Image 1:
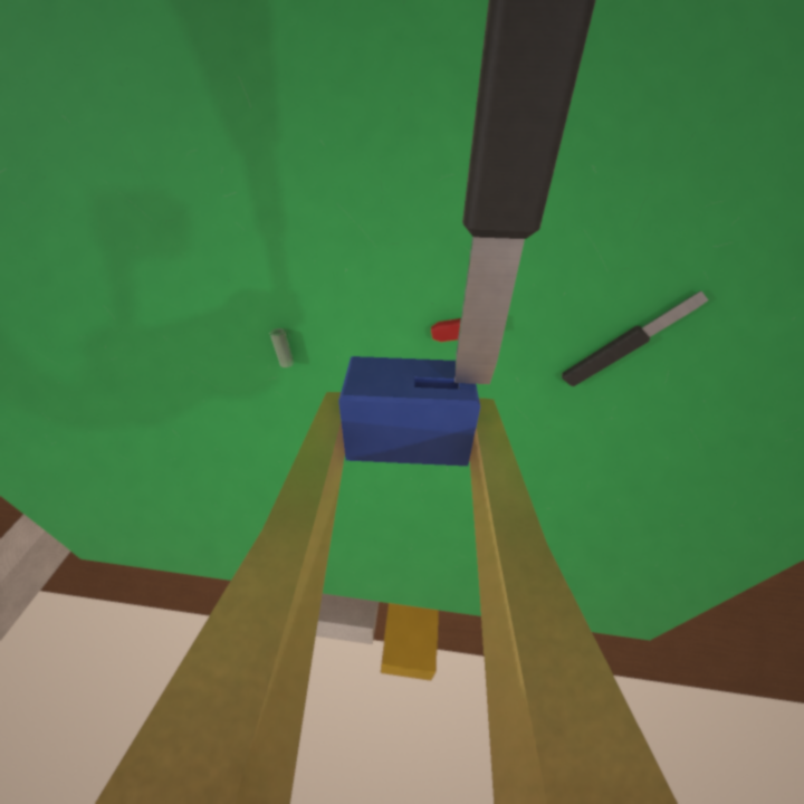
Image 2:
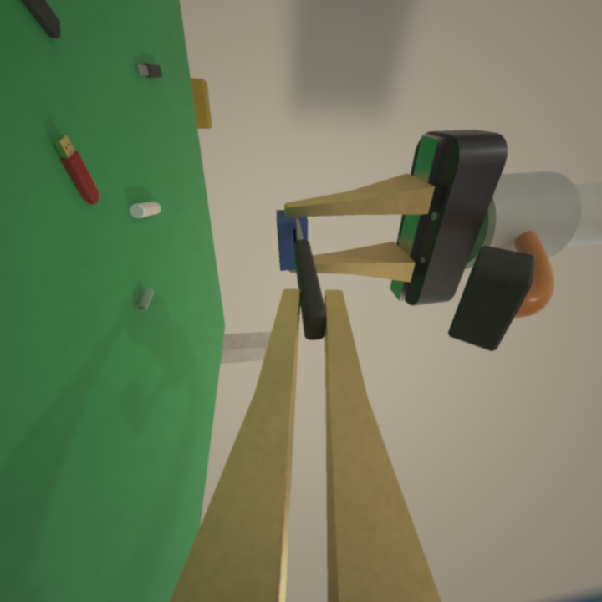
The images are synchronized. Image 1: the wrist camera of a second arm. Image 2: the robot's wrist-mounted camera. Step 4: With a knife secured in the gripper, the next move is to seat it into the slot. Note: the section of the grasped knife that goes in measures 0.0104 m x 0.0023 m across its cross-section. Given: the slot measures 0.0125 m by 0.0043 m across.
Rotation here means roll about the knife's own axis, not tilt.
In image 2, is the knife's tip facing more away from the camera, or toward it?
away
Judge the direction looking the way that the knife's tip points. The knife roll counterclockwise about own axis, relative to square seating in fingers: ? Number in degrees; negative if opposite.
+1
